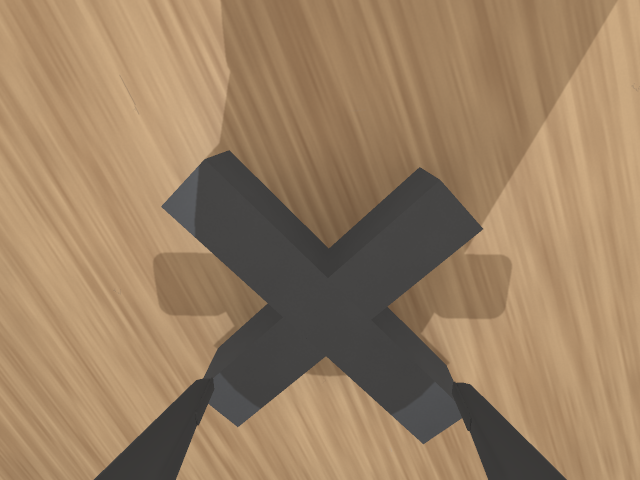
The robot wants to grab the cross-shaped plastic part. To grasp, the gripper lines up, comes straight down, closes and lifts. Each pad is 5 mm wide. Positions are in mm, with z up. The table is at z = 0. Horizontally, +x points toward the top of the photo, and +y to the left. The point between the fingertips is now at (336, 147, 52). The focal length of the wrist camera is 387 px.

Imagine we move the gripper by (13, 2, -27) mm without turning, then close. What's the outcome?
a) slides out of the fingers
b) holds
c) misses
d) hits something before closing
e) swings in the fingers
b

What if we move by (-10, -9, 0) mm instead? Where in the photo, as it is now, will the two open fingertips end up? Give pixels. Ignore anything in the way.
(242, 407) and (476, 412)

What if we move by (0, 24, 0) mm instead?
(143, 381) and (379, 385)
